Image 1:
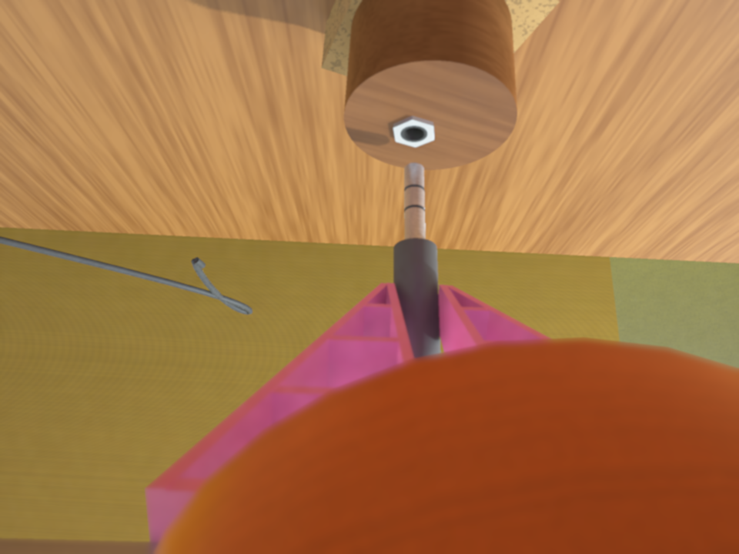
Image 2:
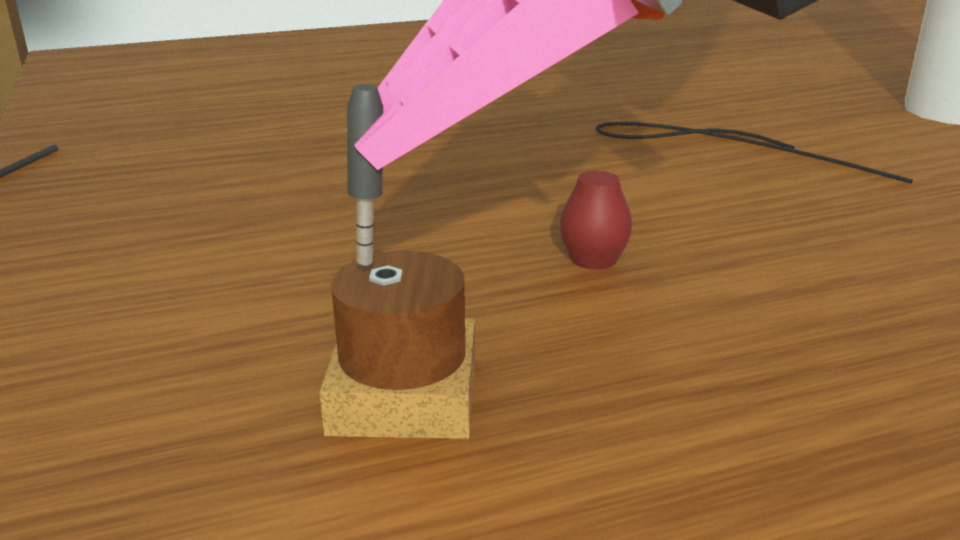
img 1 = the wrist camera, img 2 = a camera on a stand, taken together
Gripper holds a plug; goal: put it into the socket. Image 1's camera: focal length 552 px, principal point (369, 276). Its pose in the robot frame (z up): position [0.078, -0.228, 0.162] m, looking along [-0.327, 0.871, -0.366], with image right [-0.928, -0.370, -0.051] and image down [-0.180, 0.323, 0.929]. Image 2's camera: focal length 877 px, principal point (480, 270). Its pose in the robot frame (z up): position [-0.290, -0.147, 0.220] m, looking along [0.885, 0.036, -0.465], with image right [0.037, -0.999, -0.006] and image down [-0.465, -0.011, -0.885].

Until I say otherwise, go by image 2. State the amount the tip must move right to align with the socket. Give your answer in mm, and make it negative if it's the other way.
8

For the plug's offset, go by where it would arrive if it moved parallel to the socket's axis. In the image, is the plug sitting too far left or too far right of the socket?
Left

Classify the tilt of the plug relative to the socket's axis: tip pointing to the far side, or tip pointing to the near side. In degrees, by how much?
far side, 1°

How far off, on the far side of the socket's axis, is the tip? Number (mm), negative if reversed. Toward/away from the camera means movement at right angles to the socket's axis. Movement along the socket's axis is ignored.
-2

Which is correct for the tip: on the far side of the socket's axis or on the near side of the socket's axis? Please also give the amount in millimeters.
near side, 2 mm

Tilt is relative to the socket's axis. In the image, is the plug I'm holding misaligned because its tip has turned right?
No

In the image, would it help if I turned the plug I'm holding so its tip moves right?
Yes
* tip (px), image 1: (413, 166)
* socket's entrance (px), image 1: (414, 134)
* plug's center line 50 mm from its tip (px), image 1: (416, 310)
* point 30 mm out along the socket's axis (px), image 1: (411, 219)
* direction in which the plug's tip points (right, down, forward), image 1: [0.02, -0.90, 0.43]
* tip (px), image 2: (364, 263)
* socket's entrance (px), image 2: (385, 273)
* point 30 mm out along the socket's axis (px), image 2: (381, 204)
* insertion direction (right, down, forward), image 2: [0.01, 0.89, 0.46]
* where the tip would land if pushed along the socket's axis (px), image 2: (365, 277)
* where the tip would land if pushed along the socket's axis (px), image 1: (414, 149)
